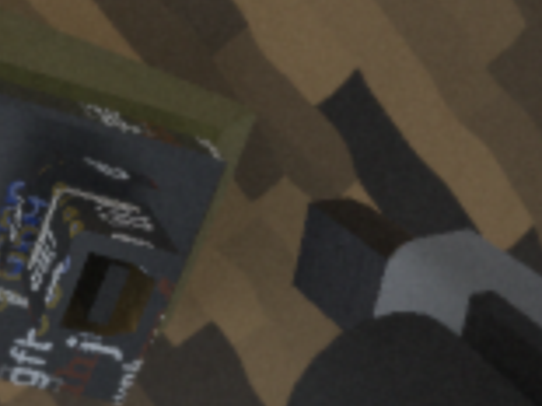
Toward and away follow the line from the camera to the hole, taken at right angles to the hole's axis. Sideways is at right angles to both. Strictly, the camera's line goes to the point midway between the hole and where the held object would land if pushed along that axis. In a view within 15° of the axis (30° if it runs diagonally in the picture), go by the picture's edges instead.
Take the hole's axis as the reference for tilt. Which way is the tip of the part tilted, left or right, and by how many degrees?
Left, 7 degrees
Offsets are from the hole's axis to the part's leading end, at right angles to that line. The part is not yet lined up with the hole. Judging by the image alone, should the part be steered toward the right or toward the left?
Toward the left
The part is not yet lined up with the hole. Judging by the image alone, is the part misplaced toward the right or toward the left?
Toward the right
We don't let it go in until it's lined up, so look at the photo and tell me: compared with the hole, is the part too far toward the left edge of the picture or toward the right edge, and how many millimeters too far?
Toward the right edge, 19.9 mm
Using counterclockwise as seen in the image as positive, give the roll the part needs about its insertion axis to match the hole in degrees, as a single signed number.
-16
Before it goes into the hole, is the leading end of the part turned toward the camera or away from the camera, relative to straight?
toward
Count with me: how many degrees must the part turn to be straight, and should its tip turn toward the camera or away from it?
10 degrees, away from the camera.
